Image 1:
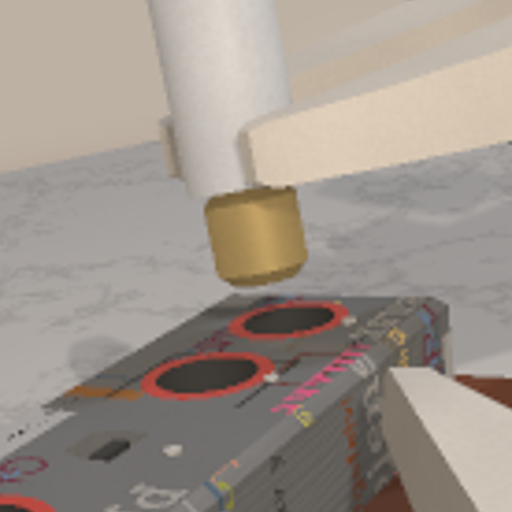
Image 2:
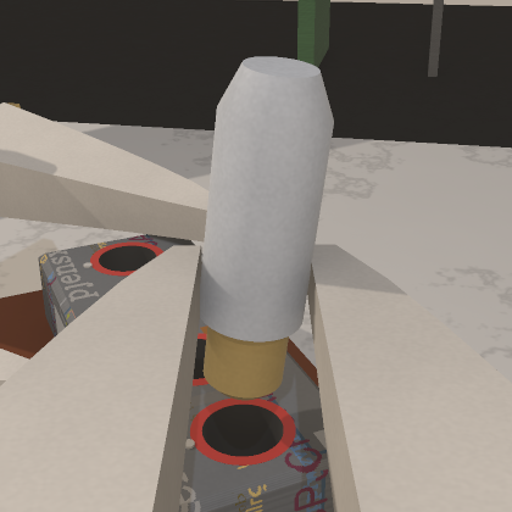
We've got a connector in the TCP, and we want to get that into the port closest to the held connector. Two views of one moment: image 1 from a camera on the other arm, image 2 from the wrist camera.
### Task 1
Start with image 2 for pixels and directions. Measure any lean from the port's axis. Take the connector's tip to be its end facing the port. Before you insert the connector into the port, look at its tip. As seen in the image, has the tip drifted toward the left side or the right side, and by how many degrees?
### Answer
The left side, 7 degrees
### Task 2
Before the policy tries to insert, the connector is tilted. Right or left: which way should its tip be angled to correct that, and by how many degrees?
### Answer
Right, 7 degrees
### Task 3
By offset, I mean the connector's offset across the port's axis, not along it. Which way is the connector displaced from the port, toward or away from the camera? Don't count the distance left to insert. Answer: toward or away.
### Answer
away
